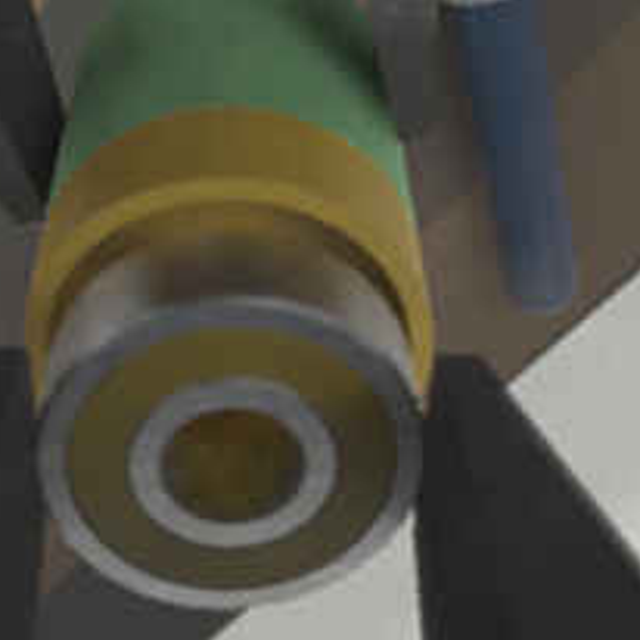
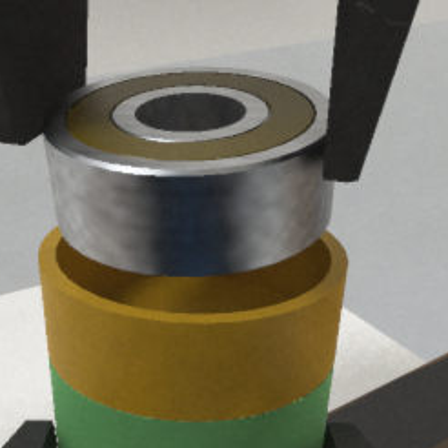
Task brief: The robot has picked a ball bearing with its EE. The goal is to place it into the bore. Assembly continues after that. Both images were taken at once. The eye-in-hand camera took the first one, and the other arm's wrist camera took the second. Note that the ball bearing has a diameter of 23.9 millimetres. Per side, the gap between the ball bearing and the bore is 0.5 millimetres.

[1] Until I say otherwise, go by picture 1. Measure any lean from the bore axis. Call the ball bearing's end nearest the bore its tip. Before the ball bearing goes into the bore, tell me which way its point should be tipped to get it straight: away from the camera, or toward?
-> Toward

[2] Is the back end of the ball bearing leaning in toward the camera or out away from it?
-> toward
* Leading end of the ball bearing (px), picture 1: (229, 390)
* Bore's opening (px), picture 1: (229, 354)
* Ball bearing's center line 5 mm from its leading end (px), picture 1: (231, 436)
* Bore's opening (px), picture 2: (194, 249)
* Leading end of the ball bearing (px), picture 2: (194, 207)
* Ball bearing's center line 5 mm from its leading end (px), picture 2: (192, 151)
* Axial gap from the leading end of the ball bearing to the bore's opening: 3.9 mm
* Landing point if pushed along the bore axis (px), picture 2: (193, 249)
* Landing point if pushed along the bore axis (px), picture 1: (230, 354)
